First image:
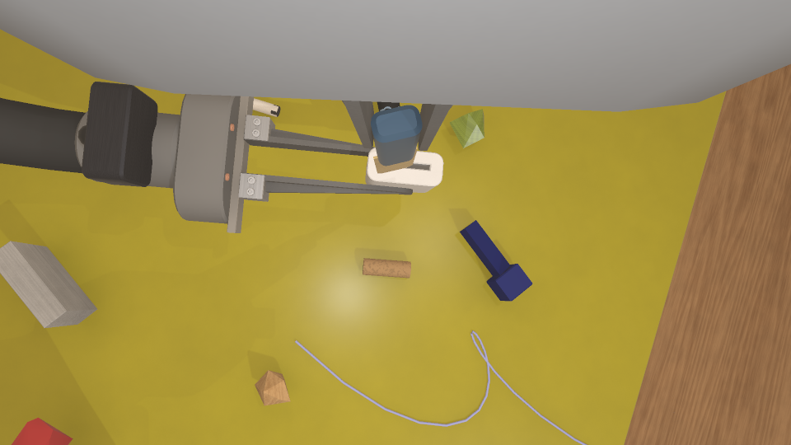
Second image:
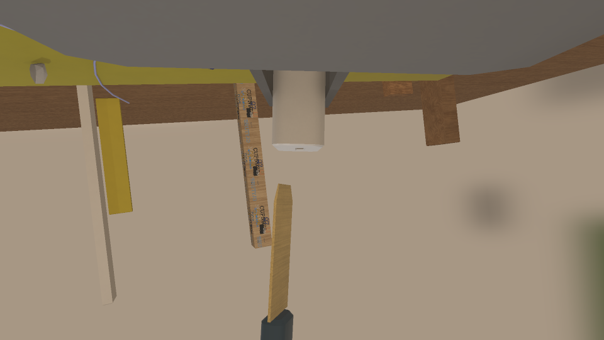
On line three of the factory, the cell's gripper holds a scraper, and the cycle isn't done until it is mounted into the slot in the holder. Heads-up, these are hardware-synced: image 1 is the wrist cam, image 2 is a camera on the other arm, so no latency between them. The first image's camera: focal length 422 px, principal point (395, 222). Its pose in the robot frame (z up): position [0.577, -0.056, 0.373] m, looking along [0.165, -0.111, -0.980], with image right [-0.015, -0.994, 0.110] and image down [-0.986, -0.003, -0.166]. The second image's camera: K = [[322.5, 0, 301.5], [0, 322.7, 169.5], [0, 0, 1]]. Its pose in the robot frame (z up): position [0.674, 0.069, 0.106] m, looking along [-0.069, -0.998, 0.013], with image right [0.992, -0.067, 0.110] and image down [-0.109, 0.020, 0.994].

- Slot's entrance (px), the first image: (412, 165)
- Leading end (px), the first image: (394, 169)
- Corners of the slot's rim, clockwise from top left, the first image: (394, 161), (430, 164), (429, 169), (394, 166)
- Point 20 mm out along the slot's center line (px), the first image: (416, 160)
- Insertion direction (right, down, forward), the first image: [-0.10, 0.04, 0.99]
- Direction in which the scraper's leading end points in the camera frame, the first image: [-0.01, 0.02, 1.00]
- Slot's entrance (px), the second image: (300, 149)
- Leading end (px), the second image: (284, 184)
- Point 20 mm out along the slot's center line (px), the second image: (299, 187)
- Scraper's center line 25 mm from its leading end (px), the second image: (282, 237)
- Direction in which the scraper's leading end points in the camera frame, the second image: [0.05, -1.00, 0.08]
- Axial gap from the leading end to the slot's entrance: 18 mm
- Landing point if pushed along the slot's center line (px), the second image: (285, 147)
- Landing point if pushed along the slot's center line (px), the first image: (392, 174)
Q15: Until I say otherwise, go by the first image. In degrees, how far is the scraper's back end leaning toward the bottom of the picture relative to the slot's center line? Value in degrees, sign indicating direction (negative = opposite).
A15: +1
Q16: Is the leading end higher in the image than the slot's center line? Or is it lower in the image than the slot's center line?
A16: Lower
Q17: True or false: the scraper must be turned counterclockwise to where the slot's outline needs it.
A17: False
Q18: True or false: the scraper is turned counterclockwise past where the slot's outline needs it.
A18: True
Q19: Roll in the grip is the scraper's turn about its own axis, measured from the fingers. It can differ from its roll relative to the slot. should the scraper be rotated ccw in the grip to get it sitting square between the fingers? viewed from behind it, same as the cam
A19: no
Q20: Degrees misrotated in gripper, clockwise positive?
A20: -16°
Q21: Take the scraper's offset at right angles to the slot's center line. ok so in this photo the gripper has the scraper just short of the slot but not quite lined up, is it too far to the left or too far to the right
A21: too far to the left
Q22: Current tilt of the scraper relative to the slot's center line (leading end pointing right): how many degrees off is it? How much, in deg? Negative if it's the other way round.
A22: +5
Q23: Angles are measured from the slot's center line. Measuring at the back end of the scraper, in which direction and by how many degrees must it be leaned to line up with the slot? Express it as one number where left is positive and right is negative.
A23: -5°
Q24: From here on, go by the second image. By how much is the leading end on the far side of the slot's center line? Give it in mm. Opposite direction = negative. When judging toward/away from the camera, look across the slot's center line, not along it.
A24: -13
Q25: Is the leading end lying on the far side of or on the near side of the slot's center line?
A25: Near side
